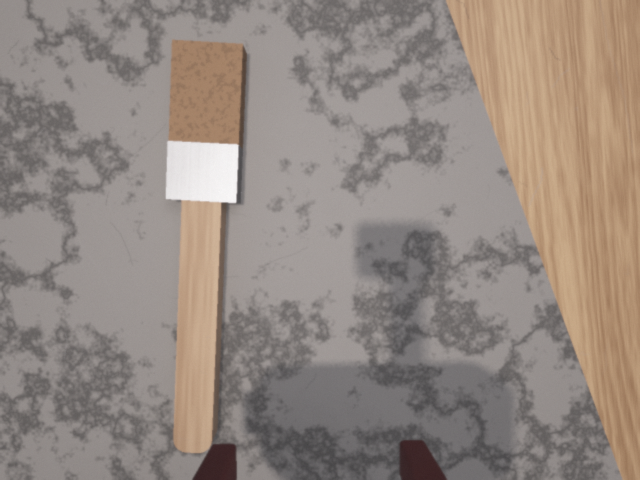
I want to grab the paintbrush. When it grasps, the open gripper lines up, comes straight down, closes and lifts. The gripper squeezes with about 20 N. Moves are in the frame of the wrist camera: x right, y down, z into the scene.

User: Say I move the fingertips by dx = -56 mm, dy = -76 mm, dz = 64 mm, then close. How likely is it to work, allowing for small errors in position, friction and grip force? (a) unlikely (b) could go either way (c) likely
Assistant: b

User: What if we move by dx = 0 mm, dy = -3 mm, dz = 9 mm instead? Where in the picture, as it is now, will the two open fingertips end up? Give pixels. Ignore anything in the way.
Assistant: (242, 438) and (394, 435)
